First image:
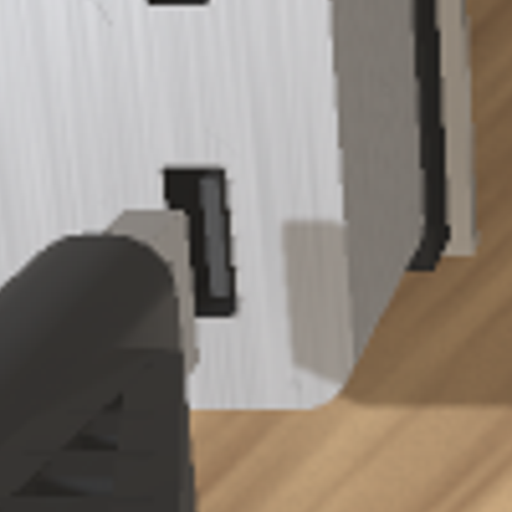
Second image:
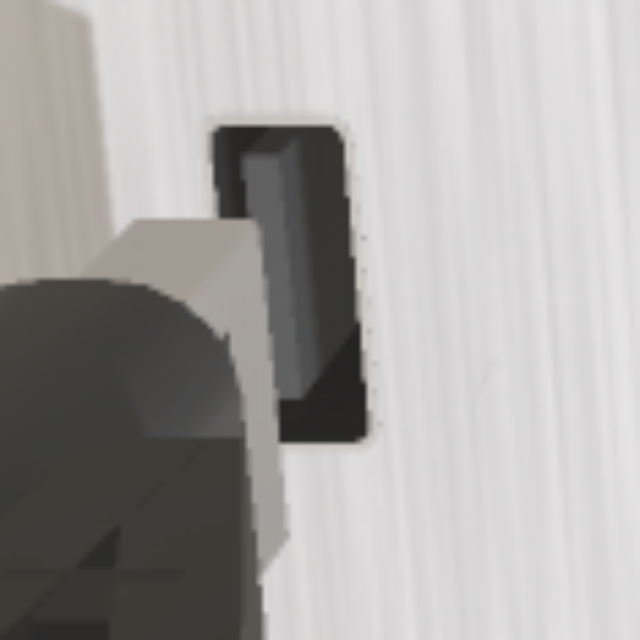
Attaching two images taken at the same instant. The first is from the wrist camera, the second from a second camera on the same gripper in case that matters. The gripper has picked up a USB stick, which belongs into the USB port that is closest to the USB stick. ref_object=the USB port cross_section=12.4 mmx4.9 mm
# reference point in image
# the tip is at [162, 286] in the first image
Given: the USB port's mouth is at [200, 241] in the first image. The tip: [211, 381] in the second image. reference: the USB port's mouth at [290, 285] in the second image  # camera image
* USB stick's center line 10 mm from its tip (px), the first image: [121, 334]
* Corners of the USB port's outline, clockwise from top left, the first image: [161, 165], [225, 165], [239, 316], [176, 316]
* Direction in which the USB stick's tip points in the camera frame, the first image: [0.00, -0.32, 0.95]
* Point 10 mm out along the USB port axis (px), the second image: [214, 379]
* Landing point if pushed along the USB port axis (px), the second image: [290, 283]
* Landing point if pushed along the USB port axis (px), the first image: [200, 242]
